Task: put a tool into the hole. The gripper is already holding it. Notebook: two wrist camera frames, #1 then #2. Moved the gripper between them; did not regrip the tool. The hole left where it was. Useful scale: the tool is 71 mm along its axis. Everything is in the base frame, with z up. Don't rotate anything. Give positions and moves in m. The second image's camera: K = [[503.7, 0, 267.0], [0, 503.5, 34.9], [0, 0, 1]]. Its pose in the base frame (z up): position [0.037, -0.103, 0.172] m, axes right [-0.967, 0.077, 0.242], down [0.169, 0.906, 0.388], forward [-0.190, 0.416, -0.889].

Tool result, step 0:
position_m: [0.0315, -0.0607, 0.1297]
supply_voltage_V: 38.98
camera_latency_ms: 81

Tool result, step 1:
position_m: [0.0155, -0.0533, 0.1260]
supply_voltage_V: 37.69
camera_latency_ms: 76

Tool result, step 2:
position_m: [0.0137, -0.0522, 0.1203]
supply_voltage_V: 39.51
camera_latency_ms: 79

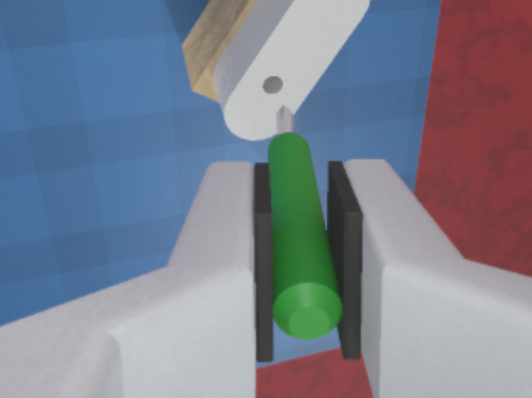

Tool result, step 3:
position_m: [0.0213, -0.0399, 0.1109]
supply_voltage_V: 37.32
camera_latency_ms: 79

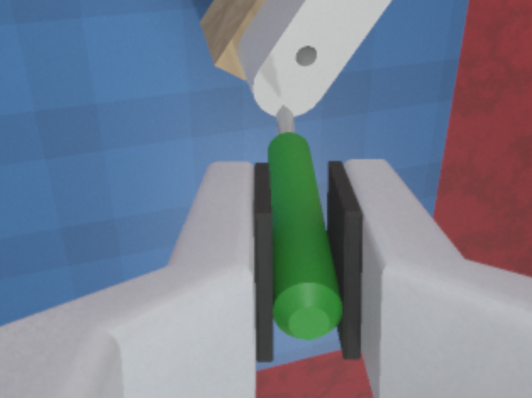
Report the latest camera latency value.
79 ms

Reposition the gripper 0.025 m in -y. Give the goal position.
[0.0213, -0.0649, 0.1109]
